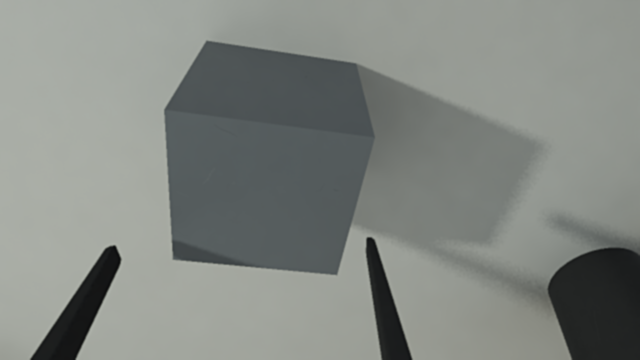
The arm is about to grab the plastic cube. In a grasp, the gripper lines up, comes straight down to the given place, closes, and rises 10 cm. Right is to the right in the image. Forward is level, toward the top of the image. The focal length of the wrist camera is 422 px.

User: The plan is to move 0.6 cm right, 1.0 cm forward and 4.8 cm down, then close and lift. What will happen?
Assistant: It's held firmly, and lifts cleanly.

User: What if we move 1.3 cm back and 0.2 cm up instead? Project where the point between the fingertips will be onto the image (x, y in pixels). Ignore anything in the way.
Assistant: (246, 281)

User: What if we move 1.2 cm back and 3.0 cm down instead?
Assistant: (256, 213)

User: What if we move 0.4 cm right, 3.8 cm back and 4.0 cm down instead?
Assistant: (273, 244)

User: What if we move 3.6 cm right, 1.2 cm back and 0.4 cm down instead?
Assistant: (359, 266)

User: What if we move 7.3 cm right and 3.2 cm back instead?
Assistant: (466, 311)
